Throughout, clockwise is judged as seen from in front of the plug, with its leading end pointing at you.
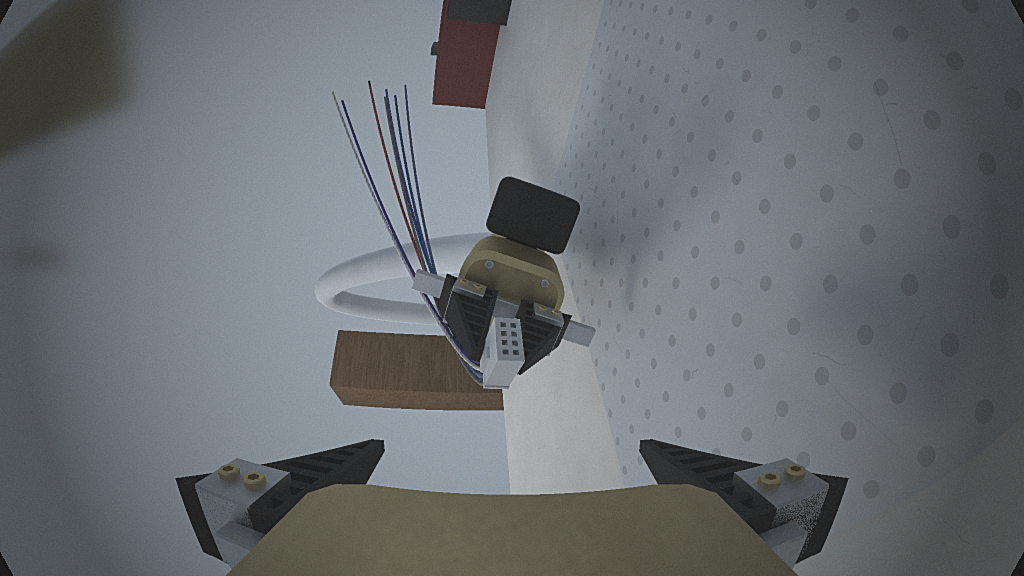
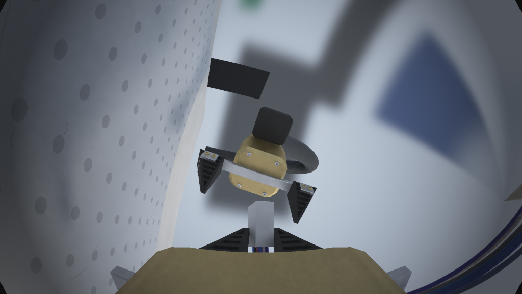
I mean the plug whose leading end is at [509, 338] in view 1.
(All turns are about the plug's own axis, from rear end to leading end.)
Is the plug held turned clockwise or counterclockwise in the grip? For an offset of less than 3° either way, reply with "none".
Counterclockwise
